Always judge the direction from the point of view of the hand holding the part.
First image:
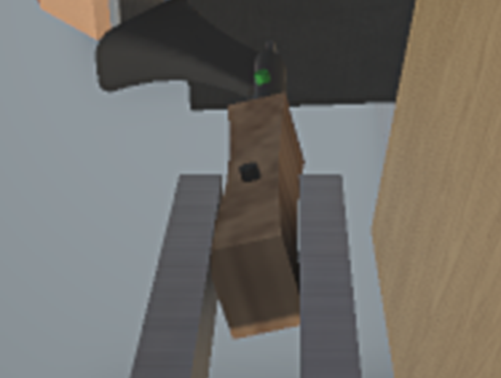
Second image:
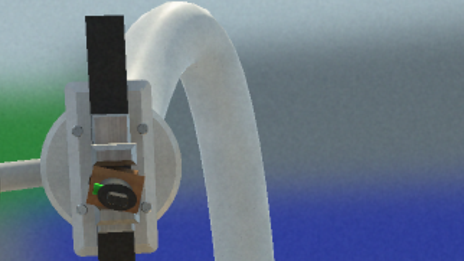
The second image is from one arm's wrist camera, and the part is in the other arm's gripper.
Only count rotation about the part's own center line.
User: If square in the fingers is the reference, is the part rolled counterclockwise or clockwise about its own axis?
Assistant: Counterclockwise
